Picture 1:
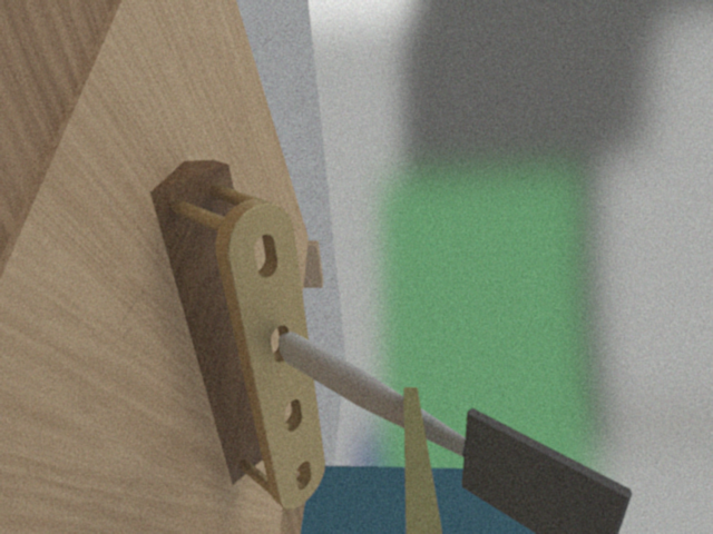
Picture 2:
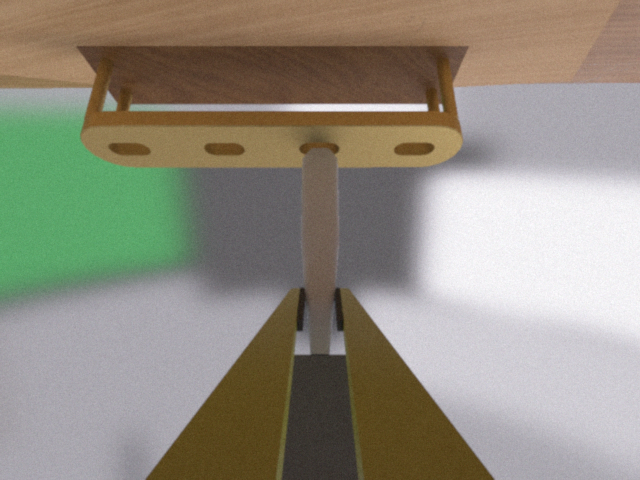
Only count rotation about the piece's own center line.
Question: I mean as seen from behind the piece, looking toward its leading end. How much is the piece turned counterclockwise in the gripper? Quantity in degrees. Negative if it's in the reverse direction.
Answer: 0.0
